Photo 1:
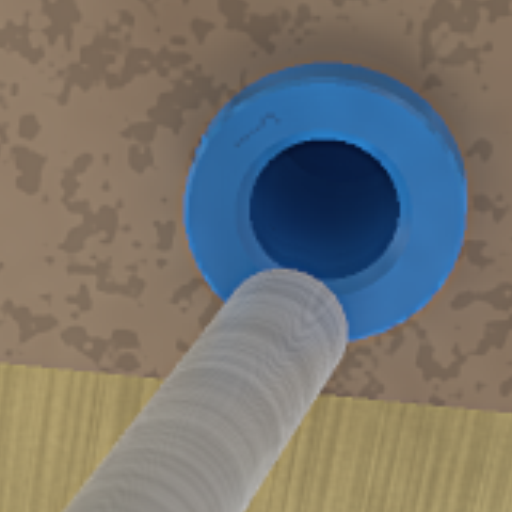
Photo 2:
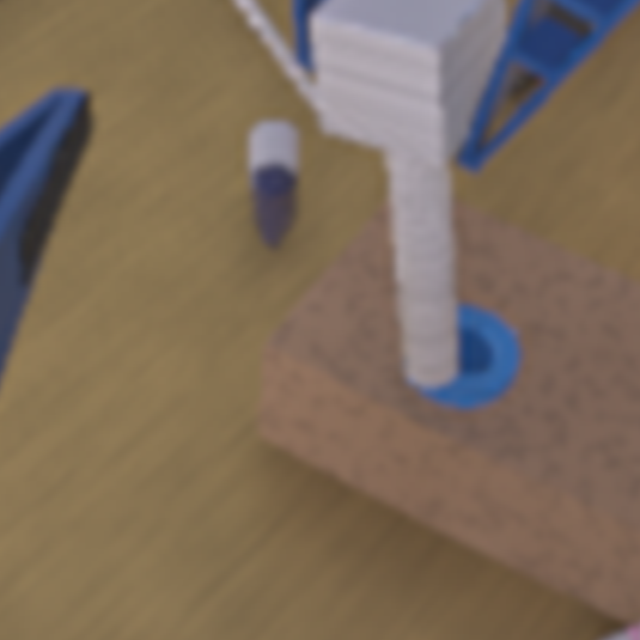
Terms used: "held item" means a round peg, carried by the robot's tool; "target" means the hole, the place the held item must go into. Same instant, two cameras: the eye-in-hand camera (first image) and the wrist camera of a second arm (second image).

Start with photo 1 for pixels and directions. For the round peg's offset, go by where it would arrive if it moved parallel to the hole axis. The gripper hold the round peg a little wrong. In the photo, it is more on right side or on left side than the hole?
Left side

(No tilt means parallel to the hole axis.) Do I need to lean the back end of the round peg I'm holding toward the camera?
Yes.

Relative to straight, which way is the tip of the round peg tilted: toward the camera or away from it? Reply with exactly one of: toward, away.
toward

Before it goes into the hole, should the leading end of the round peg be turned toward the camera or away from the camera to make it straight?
away

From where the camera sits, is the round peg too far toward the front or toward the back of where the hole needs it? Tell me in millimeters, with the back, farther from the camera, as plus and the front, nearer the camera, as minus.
+9 mm

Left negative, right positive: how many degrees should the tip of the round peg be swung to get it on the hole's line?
-10°
